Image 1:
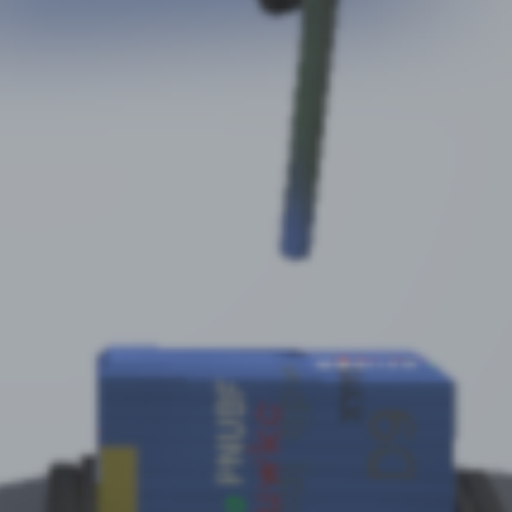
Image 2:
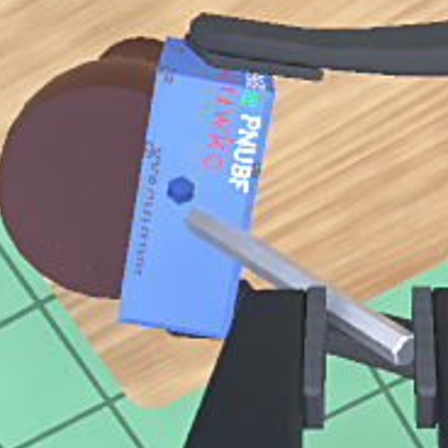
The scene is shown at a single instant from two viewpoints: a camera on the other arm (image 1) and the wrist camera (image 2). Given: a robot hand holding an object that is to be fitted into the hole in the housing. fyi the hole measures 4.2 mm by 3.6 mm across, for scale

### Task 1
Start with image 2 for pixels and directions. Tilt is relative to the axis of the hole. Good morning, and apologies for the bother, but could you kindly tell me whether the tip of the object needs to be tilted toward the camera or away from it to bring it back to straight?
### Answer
Away

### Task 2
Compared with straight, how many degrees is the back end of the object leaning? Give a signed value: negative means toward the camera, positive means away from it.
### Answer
+2.3°

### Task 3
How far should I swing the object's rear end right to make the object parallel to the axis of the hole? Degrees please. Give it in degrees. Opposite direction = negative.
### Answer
-33.9

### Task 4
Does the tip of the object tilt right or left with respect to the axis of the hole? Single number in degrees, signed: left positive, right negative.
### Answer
33.9
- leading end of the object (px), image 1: (294, 252)
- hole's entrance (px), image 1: (292, 354)
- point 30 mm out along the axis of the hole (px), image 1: (294, 74)
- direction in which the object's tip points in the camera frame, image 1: [0.00, 0.85, 0.53]
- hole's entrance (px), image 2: (180, 190)
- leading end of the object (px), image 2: (195, 217)
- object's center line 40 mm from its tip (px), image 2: (390, 340)
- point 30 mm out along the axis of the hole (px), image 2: (171, 259)
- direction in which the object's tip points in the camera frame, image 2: [-0.59, -0.40, 0.70]
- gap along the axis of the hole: 11.1 mm
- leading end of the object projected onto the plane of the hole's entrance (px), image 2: (197, 194)
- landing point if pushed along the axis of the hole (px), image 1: (293, 357)
